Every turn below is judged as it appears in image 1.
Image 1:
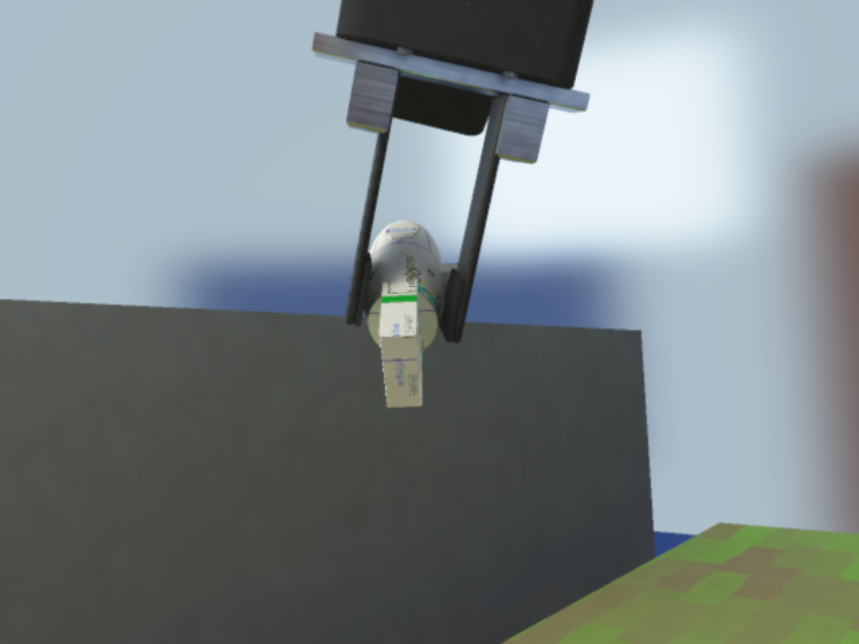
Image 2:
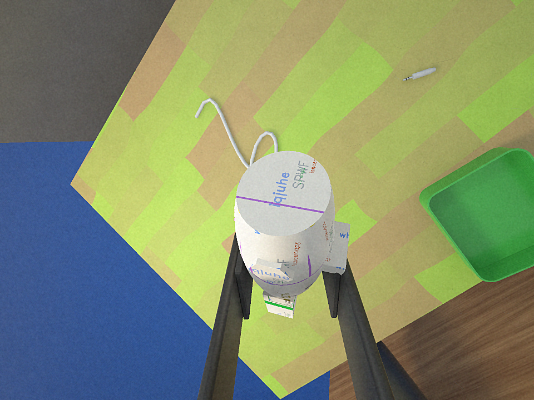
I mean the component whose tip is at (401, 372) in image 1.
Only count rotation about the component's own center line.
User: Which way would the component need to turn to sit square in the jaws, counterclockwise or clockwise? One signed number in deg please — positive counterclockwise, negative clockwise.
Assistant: -16
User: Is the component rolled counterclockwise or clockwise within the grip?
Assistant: counterclockwise
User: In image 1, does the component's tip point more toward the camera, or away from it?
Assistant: toward
